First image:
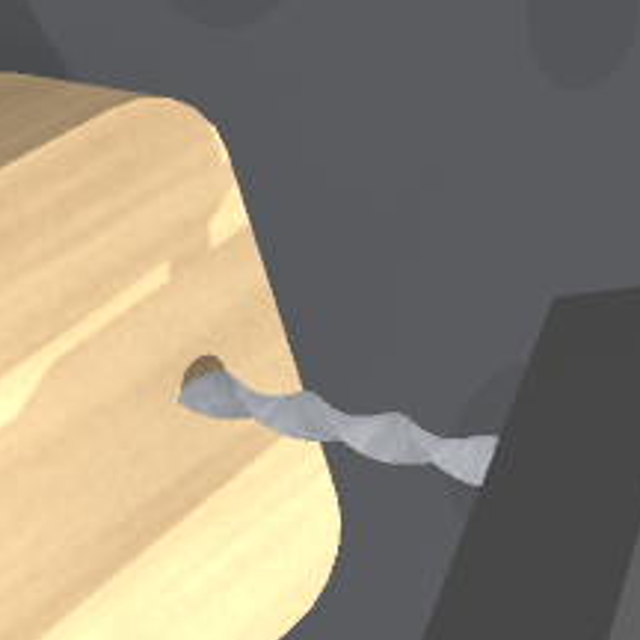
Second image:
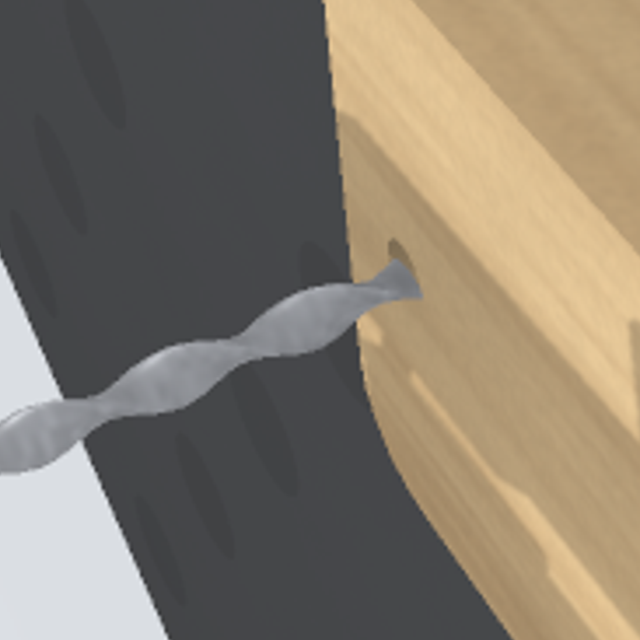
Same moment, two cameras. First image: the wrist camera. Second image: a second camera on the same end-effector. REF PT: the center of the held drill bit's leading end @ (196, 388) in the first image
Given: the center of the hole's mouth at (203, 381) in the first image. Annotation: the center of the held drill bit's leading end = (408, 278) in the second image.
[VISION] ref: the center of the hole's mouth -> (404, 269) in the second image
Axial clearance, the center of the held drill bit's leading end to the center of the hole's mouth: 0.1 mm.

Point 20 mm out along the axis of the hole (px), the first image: (398, 429)
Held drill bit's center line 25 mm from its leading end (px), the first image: (444, 450)
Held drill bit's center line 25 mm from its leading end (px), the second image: (24, 441)
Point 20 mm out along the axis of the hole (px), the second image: (100, 398)
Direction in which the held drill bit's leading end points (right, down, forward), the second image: [0.90, -0.35, 0.25]
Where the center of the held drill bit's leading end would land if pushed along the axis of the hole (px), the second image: (410, 277)
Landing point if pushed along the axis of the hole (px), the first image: (195, 388)
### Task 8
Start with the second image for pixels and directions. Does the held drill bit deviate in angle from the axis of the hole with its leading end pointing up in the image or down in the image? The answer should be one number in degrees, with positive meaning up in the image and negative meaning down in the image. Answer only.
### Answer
0
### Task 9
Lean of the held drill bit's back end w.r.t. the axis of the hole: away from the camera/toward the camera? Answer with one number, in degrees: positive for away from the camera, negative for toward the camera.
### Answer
0
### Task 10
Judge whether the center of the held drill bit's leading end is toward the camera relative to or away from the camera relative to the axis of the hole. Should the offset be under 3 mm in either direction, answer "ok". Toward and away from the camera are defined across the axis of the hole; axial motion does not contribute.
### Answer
ok
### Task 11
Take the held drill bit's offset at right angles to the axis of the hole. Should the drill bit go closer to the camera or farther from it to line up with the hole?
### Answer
Farther
